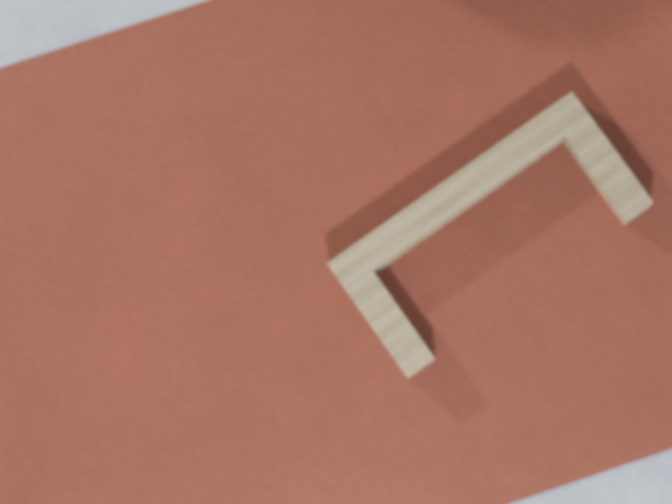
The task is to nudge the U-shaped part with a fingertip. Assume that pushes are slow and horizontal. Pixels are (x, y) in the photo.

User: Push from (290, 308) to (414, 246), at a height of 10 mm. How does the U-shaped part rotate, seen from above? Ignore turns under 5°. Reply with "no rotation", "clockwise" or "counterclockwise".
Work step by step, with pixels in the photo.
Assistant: In the photo, it goes mostly right.
The center of mass is at (476, 215).
The push's line passes through the center of mass.
Pushing right, through the center of mass, slides it with almost no turn.
Answer: no rotation
